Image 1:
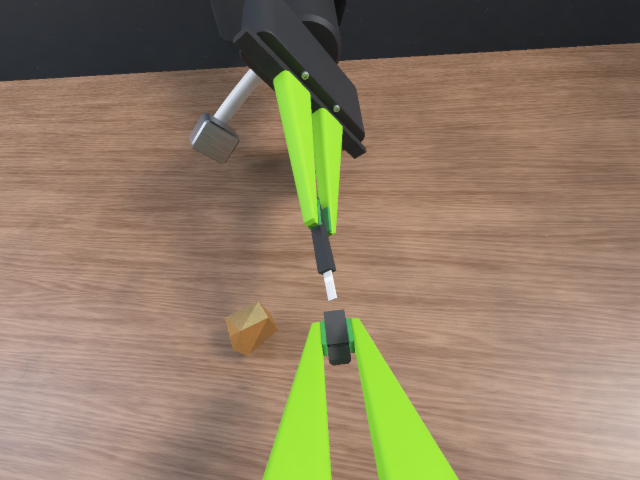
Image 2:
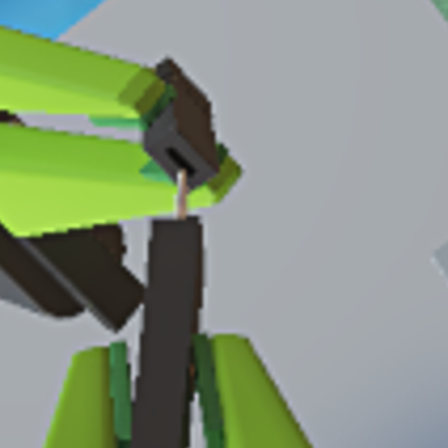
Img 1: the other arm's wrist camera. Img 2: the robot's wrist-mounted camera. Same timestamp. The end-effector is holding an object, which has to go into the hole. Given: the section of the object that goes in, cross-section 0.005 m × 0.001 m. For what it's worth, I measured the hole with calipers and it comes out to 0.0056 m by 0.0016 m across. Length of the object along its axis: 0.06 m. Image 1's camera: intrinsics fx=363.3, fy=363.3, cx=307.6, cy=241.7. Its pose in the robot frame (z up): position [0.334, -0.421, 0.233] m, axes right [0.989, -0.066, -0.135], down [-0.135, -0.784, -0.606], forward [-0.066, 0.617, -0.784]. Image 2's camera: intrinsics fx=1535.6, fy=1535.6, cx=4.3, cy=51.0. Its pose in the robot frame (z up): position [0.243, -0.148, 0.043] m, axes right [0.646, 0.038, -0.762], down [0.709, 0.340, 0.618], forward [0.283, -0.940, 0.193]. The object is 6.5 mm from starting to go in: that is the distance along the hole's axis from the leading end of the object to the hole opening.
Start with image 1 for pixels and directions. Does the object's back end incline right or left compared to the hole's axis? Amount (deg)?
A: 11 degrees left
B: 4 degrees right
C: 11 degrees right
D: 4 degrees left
D
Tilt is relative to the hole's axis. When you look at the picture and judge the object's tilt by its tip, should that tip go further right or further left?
The tip should go further left.
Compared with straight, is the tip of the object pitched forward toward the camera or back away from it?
The tip is pitched back away from the camera.
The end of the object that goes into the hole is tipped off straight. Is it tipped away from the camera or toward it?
away
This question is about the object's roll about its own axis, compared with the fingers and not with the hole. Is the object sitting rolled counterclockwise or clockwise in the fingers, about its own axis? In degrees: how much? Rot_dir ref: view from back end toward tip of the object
Hard to tell from this view: probably between 11 degrees clockwise and 18 degrees counterclockwise. I'd look again from closer, or from another side.
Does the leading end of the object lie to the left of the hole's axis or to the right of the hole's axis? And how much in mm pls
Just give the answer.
0 mm
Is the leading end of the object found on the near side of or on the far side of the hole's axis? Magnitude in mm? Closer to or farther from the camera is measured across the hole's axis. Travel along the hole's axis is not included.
0 mm
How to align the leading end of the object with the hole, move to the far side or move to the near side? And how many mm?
0 mm
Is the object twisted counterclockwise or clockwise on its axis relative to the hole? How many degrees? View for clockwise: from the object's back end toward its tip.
Hard to tell from this view: probably between 50 degrees clockwise and 22 degrees clockwise. A closer look or another angle would help.
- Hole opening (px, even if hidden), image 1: (334, 312)
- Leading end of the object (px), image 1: (332, 299)
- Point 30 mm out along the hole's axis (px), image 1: (327, 257)
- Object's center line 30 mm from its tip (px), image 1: (321, 245)
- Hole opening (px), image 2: (180, 161)
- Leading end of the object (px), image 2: (183, 185)
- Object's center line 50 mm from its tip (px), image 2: (162, 415)
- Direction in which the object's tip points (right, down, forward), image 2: [0.15, -0.40, 0.90]
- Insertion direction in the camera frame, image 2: [0.06, -0.42, 0.91]
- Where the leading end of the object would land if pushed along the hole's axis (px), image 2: (181, 162)
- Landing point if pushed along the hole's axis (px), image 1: (334, 312)
